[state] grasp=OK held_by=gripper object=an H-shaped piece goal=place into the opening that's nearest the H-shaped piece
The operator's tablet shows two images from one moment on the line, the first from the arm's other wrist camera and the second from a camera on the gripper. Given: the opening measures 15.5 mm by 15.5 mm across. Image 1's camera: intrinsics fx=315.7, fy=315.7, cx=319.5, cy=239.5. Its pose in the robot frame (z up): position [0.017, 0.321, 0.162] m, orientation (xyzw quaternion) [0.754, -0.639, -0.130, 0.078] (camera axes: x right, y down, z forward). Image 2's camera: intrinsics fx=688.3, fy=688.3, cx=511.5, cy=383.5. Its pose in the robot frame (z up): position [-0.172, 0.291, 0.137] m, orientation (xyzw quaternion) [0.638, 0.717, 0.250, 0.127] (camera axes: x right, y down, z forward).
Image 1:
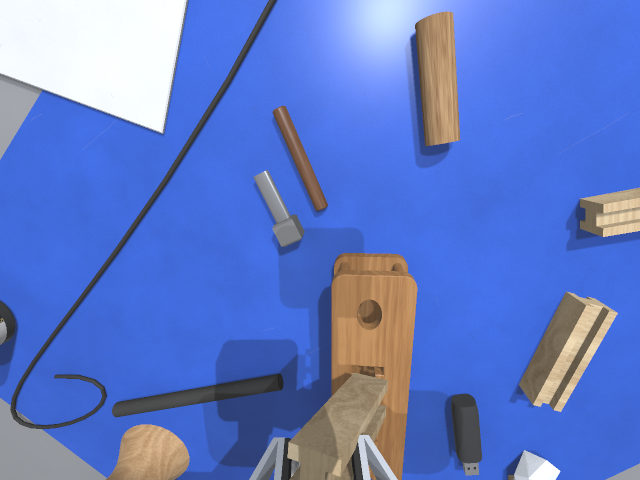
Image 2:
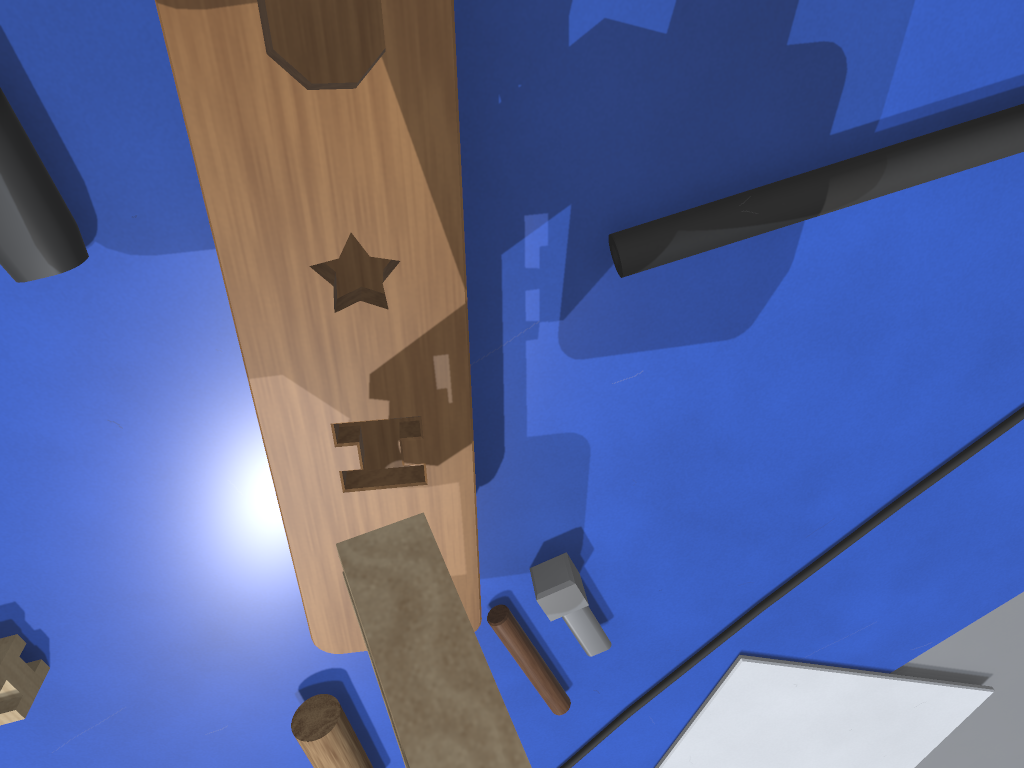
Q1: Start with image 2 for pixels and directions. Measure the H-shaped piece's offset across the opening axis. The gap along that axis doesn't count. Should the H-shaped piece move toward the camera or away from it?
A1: toward
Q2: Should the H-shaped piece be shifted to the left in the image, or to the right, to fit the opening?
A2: It should be shifted to the left.
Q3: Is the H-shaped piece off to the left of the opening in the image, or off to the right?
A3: It's off to the right.
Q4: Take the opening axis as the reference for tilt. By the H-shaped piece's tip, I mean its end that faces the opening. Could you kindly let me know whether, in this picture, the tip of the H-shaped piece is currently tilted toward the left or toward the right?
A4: The tip is tilted toward the left.
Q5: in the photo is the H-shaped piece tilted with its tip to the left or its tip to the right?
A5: left
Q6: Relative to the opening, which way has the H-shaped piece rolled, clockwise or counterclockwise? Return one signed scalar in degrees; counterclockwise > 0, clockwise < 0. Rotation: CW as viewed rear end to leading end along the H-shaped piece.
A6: 0
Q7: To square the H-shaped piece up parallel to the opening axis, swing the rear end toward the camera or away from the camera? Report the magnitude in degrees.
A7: toward, 19°
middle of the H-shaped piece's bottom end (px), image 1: (369, 393)
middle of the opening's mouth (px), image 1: (367, 380)
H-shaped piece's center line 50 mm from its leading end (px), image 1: (327, 456)
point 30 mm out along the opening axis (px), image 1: (370, 432)
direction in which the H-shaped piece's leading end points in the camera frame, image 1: [0.39, 0.08, 0.92]
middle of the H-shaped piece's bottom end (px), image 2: (382, 547)
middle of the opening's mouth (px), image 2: (381, 455)
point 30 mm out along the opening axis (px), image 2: (376, 575)
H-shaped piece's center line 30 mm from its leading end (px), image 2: (446, 719)
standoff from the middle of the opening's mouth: 16.9 mm
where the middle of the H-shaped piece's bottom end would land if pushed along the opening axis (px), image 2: (384, 484)
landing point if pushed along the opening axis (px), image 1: (367, 367)
